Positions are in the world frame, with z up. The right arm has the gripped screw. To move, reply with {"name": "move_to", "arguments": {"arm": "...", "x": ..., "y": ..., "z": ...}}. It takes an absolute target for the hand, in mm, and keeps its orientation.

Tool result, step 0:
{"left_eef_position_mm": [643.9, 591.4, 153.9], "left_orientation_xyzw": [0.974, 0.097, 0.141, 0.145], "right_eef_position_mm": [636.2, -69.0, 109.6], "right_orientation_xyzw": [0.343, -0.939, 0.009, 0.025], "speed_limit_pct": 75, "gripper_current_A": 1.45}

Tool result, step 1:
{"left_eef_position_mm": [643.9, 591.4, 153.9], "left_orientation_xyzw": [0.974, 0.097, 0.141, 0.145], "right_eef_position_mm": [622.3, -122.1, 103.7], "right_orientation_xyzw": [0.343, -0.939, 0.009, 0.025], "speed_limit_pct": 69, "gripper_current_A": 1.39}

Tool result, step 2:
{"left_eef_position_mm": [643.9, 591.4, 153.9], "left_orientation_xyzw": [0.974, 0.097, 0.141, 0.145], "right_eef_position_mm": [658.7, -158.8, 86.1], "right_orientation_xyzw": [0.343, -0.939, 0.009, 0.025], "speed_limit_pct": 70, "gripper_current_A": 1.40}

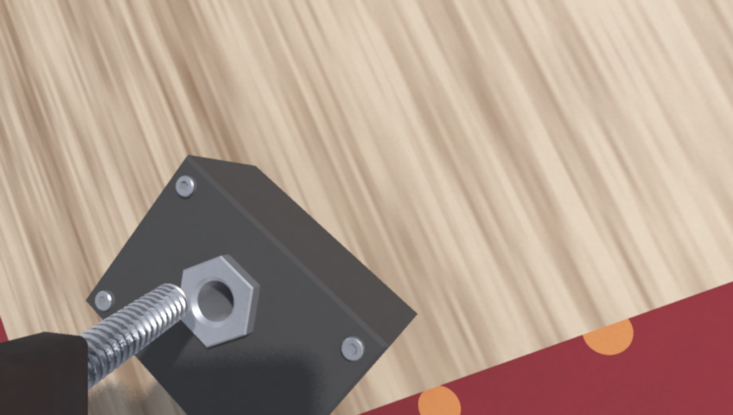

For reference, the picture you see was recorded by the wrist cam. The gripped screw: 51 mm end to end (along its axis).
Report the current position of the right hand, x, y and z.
[658.7, -158.8, 86.1]
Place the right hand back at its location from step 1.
{"name": "move_to", "arguments": {"arm": "right", "x": 622.3, "y": -122.1, "z": 103.7}}
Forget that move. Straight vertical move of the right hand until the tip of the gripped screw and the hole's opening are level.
{"name": "move_to", "arguments": {"arm": "right", "x": 658.7, "y": -158.8, "z": 71.1}}
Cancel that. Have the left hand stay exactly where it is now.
{"name": "move_to", "arguments": {"arm": "left", "x": 643.9, "y": 591.4, "z": 153.9}}
